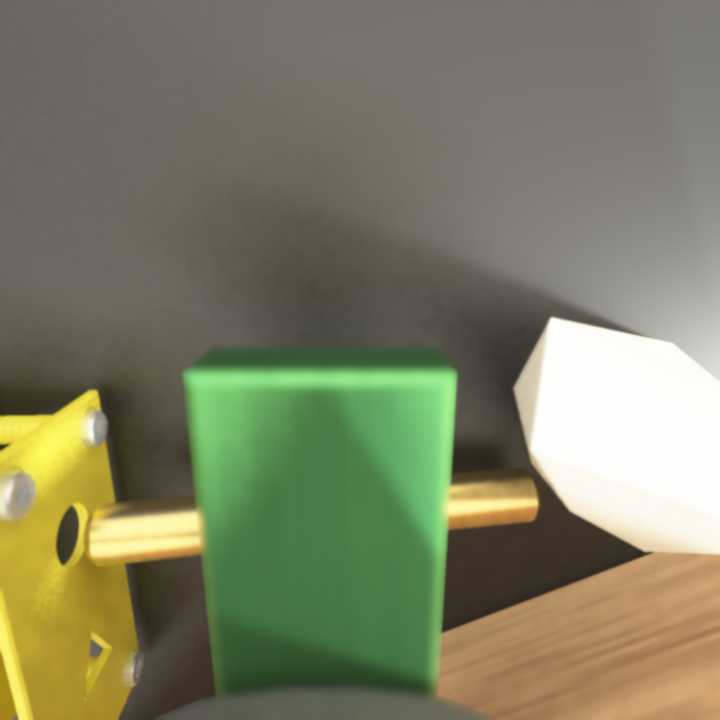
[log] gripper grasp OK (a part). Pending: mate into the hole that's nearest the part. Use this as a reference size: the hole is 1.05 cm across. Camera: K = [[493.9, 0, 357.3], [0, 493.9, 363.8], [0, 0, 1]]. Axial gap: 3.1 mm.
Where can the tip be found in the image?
(91, 534)

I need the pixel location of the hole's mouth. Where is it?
(73, 534)

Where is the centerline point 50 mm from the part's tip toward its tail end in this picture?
(376, 508)

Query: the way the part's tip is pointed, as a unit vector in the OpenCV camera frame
[-0.99, 0.05, -0.14]

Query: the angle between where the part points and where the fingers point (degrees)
99°

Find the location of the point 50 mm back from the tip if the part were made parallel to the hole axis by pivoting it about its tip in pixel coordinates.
(380, 527)

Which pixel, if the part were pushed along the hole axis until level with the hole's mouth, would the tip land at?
(73, 535)

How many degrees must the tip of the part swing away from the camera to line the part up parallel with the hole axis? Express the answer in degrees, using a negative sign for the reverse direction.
5

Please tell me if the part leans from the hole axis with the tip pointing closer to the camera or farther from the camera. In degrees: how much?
Closer, 5°

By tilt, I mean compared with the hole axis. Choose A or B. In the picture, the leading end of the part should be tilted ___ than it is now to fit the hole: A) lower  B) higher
B

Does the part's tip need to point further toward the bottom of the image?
No

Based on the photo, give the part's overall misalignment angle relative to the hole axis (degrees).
7°
